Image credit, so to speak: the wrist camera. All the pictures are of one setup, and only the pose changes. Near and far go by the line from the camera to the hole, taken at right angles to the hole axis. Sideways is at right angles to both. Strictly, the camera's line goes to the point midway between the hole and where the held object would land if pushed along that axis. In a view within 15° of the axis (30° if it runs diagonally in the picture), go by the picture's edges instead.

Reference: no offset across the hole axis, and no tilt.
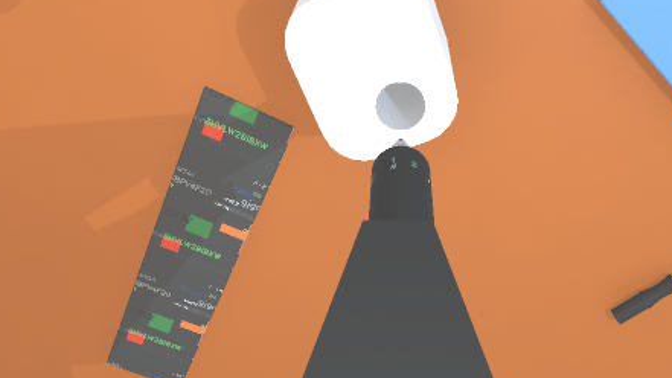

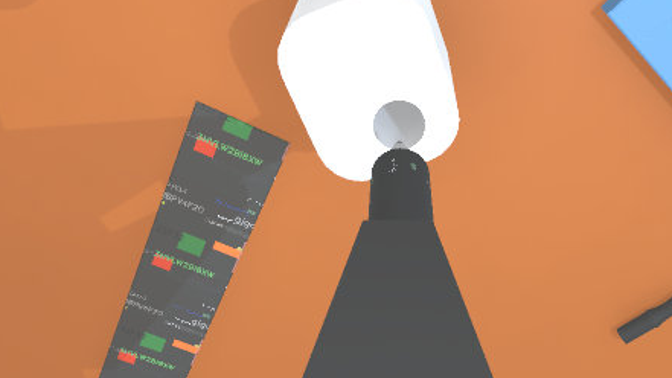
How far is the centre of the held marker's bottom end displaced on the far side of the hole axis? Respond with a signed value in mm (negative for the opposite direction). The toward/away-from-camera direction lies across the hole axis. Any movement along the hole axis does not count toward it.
0.0

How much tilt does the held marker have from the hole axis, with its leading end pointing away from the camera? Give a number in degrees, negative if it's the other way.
+0.7

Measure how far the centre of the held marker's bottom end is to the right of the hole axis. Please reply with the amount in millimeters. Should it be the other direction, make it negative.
+0.1
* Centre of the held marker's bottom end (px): [399, 143]
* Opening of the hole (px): [399, 125]

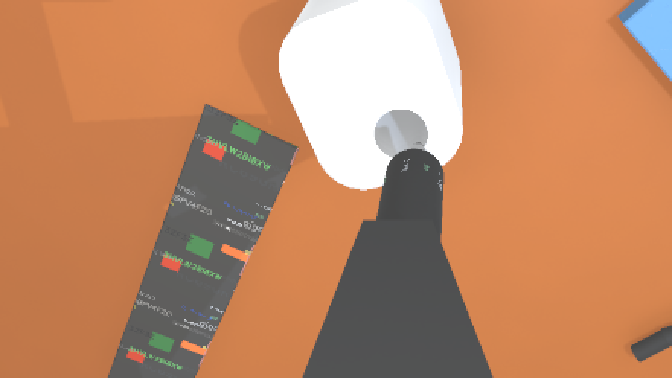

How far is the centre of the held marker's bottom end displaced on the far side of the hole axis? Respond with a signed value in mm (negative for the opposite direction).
-0.6

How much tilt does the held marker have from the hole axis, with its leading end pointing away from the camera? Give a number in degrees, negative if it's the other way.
+0.7

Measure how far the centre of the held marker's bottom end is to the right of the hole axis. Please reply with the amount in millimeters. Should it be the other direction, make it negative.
+4.8
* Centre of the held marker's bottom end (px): [418, 144]
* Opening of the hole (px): [401, 134]

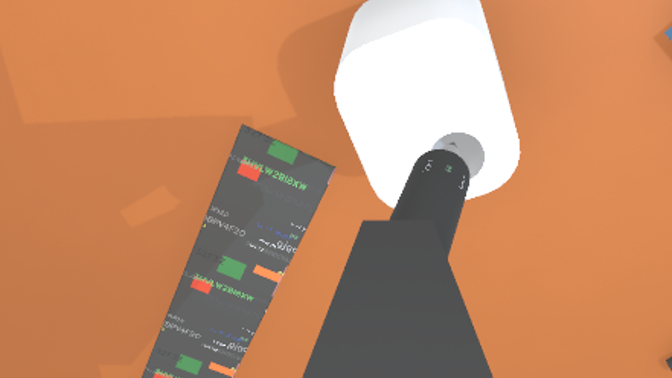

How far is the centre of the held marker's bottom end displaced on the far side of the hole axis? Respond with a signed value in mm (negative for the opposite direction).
-4.2

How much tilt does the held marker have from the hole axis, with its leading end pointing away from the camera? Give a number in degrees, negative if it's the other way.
+1.7

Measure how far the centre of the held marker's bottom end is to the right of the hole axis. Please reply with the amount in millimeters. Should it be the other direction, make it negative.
-0.8
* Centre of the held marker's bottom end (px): [452, 144]
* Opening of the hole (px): [457, 158]

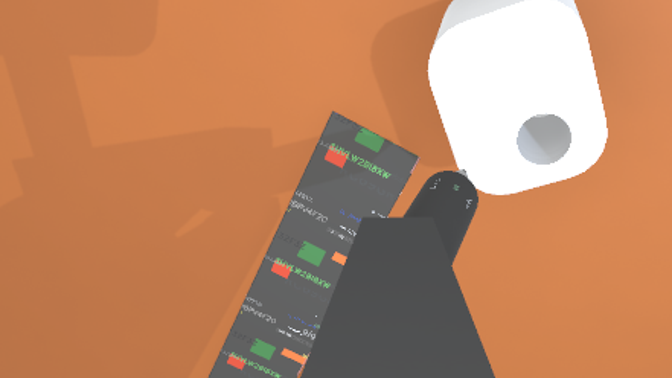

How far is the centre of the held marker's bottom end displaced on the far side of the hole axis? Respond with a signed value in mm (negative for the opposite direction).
+4.7

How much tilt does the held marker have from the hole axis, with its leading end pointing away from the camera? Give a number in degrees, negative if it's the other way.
+3.5

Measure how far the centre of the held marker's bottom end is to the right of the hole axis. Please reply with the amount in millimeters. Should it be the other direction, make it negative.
-20.5
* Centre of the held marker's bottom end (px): [463, 171]
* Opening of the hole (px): [544, 139]

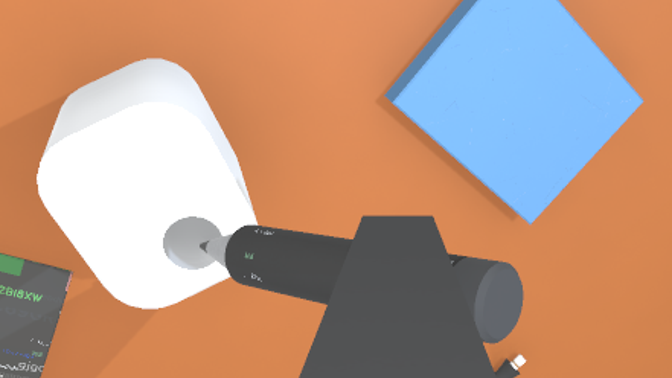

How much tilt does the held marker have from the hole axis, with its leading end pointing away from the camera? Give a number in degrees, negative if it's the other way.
+13.4

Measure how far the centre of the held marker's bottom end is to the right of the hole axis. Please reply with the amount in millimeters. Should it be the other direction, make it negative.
+1.9
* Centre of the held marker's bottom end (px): [202, 245]
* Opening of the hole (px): [193, 243]

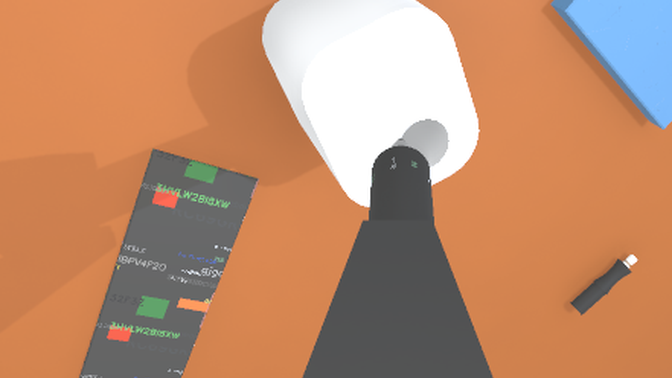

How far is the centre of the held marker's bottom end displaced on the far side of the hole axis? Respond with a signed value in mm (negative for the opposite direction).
-6.6

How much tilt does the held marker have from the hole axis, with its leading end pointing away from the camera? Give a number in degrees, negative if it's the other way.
+13.4

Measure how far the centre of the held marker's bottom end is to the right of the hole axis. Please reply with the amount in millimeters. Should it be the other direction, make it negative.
-3.5
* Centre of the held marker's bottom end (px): [400, 140]
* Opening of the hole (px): [424, 145]

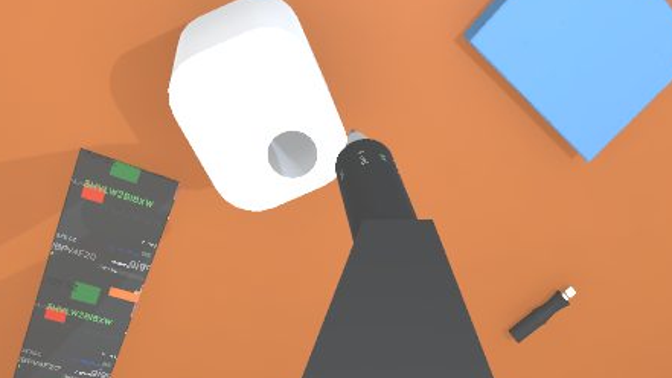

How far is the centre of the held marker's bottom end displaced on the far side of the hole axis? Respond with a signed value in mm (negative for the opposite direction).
-9.9

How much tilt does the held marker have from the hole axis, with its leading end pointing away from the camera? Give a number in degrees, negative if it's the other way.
-4.6

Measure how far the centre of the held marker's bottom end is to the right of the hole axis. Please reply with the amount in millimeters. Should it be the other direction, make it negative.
+17.2
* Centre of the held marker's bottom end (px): [353, 131]
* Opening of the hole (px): [292, 154]
